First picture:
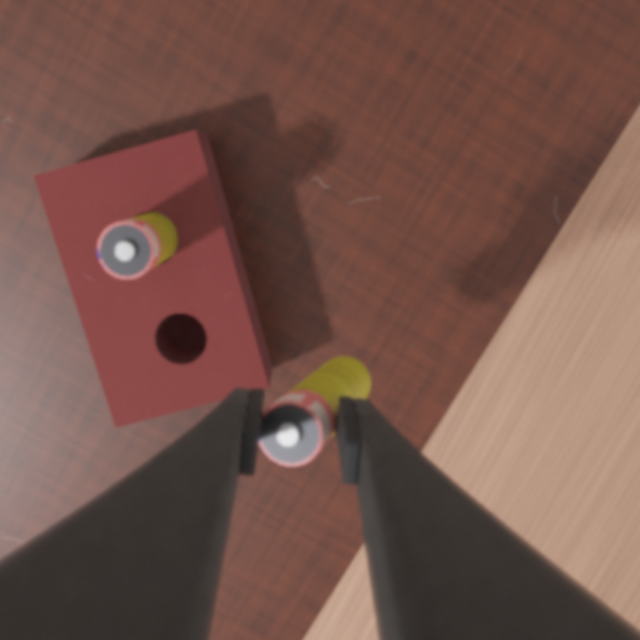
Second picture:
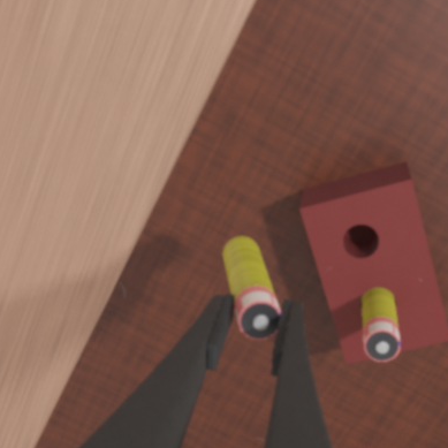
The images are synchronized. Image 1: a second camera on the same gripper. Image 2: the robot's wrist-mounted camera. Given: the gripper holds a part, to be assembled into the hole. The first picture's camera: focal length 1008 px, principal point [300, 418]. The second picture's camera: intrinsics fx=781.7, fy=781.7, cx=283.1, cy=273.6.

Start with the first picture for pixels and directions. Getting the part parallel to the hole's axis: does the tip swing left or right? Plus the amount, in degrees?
13° left

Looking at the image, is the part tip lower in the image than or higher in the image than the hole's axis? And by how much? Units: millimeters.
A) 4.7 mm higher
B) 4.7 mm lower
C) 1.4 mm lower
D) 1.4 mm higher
B

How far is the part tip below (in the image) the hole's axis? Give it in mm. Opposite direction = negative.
4.7

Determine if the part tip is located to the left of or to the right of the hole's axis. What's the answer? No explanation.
Right

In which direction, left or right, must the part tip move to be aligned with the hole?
Left

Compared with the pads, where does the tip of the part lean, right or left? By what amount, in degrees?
14° right

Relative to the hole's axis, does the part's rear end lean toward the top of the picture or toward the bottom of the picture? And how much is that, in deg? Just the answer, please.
1° up
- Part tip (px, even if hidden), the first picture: [344, 382]
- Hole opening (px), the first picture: [180, 338]
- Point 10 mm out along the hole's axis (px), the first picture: [174, 347]
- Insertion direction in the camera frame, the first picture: [0.01, -0.24, 0.97]
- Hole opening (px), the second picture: [361, 241]
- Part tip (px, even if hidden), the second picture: [241, 252]
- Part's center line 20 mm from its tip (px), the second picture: [248, 280]
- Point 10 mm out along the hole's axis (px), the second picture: [361, 252]
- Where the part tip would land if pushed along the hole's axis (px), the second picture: [250, 227]
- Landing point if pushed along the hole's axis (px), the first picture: [341, 360]
